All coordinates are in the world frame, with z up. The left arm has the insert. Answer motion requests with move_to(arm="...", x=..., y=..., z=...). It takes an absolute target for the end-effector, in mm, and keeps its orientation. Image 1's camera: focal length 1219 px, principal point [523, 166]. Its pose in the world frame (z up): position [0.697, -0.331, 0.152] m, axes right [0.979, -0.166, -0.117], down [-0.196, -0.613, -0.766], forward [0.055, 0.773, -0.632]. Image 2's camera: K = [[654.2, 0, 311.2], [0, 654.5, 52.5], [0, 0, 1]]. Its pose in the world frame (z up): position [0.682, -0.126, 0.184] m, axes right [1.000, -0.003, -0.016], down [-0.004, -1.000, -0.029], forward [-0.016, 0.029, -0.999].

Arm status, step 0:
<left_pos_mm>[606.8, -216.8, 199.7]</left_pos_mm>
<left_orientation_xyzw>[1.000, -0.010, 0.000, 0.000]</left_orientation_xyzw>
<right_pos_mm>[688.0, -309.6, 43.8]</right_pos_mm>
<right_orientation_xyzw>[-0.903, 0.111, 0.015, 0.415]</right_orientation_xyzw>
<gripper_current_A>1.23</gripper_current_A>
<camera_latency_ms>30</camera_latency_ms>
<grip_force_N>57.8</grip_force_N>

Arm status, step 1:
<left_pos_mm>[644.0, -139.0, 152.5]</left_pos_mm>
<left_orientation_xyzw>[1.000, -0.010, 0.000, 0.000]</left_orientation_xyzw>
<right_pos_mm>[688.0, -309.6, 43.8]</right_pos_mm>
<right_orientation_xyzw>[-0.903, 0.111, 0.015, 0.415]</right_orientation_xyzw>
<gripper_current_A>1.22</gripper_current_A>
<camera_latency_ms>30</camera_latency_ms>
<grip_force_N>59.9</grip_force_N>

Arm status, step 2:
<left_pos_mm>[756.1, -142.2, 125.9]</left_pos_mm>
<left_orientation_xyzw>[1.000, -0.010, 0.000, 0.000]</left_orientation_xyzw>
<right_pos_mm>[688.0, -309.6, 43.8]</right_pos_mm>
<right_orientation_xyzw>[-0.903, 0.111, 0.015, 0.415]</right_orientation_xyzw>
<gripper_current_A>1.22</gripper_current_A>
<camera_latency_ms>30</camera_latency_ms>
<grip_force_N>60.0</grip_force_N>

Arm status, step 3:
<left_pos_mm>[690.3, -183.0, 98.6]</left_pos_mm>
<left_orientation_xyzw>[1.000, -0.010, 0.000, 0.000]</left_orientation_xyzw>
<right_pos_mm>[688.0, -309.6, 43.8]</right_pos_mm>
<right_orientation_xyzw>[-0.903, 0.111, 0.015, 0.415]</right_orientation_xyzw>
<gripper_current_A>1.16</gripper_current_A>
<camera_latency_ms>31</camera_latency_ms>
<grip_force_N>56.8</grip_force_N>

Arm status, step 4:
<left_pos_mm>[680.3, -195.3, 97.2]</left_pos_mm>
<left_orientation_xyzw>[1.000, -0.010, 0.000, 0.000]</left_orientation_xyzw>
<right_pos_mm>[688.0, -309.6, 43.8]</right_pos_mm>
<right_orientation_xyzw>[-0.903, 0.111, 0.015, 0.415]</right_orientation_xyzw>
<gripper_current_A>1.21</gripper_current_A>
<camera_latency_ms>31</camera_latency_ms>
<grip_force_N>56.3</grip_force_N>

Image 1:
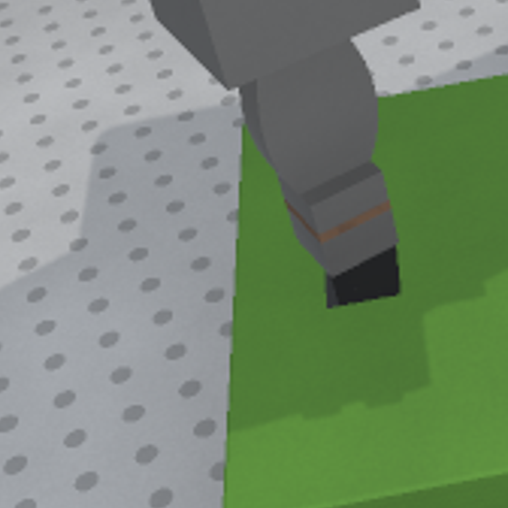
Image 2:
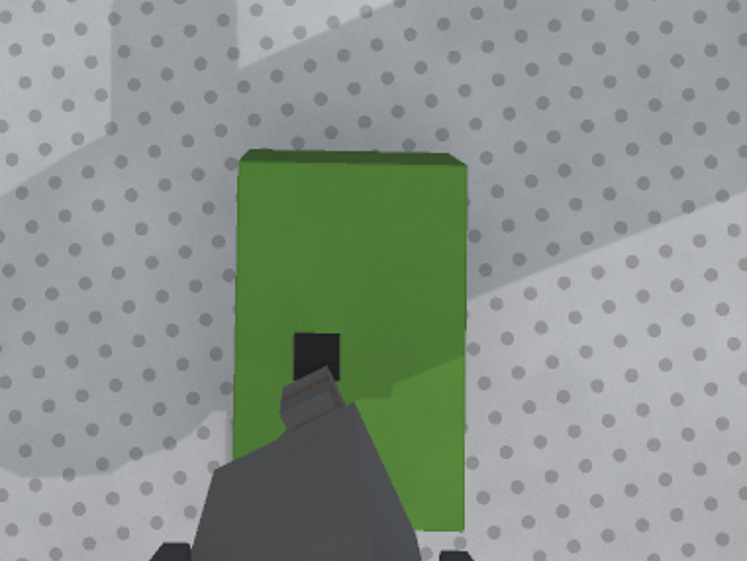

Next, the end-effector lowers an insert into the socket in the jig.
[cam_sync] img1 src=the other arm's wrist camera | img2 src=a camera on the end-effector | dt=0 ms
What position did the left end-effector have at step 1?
[644.0, -139.0, 152.5]

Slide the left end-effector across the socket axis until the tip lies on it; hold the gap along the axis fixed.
move_to(arm="left", x=680.4, y=-190.9, z=97.2)

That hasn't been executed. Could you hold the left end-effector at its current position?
move_to(arm="left", x=680.3, y=-195.3, z=97.2)

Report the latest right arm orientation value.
[-0.903, 0.111, 0.015, 0.415]
